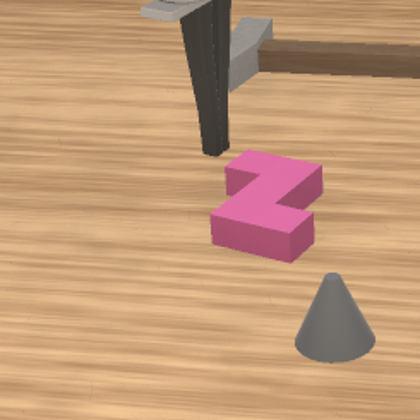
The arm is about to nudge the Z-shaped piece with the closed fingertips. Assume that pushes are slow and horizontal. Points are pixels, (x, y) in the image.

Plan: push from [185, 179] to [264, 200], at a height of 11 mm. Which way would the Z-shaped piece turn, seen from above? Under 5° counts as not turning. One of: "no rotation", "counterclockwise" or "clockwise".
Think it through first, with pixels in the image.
In the image, it goes mostly right.
The center of mass is at [268, 203].
The push's line passes through the center of mass.
Pushing right, through the center of mass, slides it with almost no turn.
Answer: no rotation
